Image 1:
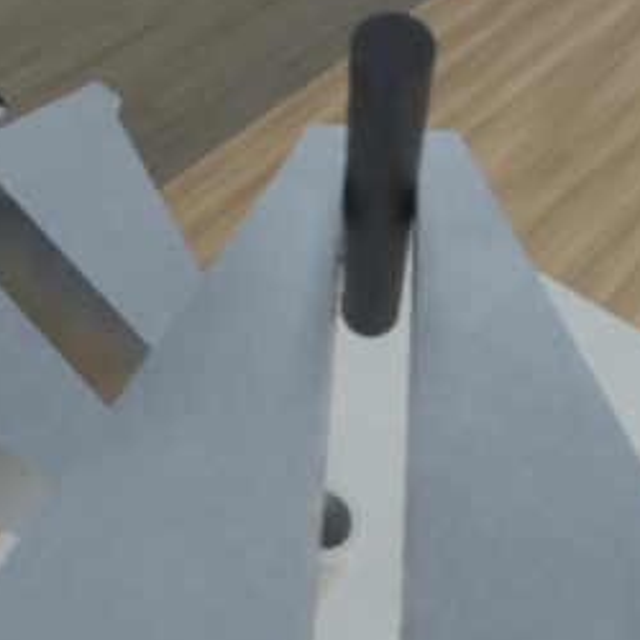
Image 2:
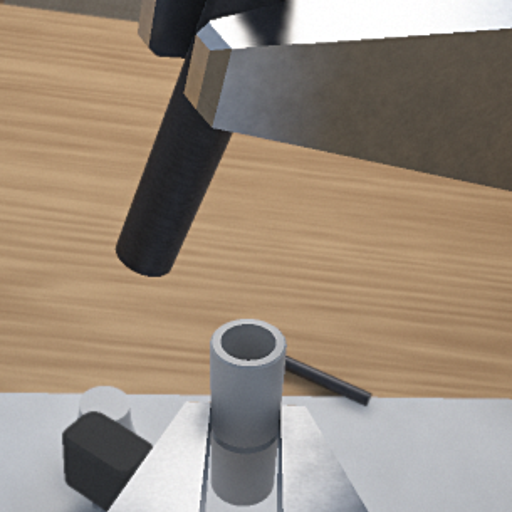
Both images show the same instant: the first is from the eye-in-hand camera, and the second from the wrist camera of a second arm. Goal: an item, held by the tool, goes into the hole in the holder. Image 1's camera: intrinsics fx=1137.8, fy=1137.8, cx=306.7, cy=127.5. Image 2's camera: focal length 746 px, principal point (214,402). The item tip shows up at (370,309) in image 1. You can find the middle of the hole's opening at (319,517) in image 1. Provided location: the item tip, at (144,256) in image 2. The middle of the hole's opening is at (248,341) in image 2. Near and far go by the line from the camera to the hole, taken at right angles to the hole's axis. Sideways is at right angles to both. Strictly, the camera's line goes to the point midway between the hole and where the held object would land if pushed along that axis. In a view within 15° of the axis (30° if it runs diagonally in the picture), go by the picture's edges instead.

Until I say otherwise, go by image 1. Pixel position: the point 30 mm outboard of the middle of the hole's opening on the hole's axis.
(386,383)
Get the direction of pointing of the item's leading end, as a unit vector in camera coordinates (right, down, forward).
[0.01, 0.55, 0.84]
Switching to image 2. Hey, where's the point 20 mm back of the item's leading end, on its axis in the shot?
(199,121)
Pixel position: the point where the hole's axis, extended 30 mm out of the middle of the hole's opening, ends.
(255,169)
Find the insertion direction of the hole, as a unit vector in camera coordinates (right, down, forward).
[0.00, 0.70, 0.72]
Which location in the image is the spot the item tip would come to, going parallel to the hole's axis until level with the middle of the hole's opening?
(154,381)
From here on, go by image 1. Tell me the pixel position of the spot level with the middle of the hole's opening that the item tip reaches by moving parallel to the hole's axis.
(325,409)
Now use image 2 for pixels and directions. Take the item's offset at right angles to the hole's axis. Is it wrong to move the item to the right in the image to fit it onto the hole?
No
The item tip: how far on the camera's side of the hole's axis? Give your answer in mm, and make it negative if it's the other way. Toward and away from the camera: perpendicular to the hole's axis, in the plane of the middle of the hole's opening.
8.9
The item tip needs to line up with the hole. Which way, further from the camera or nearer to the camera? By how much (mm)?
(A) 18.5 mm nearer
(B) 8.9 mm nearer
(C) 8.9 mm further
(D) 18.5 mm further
C
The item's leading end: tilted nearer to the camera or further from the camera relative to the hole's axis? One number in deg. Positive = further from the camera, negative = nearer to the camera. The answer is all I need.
3
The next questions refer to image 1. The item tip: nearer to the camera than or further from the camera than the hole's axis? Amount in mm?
16.3 mm further
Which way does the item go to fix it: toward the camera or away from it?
Toward the camera, 16.3 mm.
